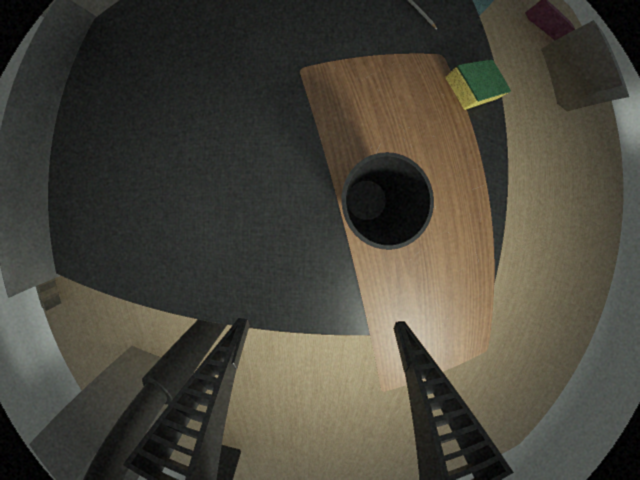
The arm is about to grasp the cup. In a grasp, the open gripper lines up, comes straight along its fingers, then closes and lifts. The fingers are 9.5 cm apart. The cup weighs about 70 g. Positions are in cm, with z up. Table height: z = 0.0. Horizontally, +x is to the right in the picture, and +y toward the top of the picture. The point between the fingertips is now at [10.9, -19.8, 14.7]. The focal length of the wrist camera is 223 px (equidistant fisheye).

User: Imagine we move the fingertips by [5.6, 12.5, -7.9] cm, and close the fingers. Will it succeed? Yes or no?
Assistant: No

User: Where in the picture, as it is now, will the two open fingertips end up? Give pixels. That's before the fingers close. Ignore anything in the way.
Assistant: [331, 147] and [429, 155]

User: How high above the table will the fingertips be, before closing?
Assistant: 6.8 cm

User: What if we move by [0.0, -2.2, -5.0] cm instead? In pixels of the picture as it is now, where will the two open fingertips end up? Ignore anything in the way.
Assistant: [268, 314] and [375, 316]

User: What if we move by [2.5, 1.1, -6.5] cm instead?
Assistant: [297, 275] and [401, 275]
